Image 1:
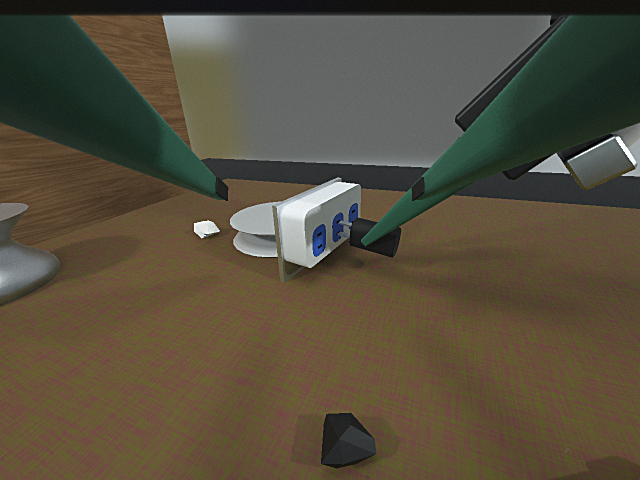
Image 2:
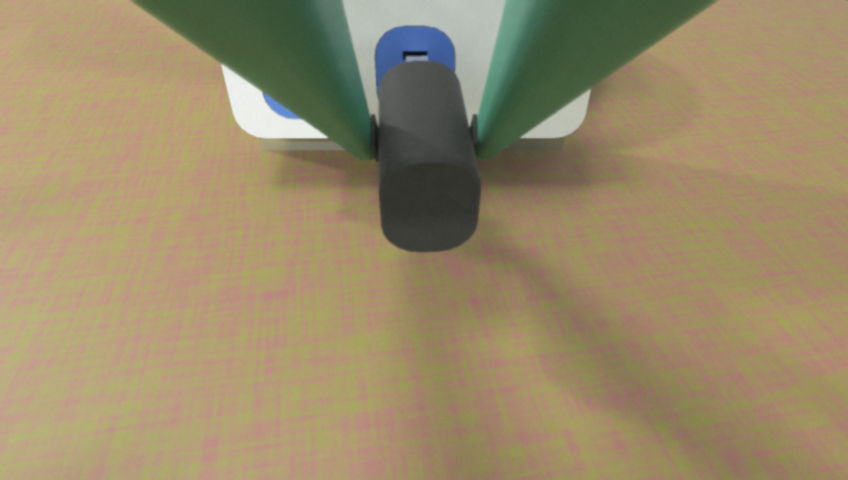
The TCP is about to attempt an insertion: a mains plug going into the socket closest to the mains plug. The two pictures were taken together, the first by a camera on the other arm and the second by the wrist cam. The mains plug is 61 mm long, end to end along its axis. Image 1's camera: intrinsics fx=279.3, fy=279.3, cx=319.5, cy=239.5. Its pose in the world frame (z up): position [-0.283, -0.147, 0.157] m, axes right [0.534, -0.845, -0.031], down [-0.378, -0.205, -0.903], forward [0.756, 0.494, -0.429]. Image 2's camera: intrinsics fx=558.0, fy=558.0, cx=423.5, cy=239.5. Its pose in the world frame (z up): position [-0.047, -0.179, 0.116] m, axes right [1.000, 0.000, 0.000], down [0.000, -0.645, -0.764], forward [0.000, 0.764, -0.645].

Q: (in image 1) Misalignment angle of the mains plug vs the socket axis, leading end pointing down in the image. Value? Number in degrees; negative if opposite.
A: -2.7
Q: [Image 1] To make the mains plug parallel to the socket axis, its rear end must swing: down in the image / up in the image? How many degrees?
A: 2.7 degrees up
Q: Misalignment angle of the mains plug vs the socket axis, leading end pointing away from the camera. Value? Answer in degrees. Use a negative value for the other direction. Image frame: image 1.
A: -5.1
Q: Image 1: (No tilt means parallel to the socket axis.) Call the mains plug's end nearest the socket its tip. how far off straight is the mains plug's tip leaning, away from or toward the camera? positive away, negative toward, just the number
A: -5.1°
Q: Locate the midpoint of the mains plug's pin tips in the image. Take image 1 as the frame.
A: [339, 227]
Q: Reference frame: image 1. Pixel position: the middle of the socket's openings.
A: [338, 227]
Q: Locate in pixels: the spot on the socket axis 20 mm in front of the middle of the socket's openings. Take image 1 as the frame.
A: [355, 231]
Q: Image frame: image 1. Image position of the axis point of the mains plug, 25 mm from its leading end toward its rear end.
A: [361, 233]
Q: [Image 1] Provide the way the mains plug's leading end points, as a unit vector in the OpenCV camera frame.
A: [-0.87, -0.25, 0.41]
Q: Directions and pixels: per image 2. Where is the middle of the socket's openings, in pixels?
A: [415, 75]
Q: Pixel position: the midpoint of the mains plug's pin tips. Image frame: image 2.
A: [416, 77]
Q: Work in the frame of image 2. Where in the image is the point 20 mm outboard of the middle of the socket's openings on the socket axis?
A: [414, 106]
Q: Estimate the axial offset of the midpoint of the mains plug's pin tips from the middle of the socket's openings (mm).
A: 1
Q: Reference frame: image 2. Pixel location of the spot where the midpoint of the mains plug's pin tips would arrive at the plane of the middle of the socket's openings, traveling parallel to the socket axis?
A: [416, 76]
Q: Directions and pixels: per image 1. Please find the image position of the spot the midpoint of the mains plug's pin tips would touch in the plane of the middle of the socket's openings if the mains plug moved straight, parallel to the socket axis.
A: [338, 227]
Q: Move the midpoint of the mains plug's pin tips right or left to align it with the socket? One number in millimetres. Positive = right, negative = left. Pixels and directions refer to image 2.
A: 0
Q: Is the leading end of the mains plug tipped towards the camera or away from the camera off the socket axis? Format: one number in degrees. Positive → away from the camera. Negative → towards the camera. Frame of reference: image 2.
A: -4.5
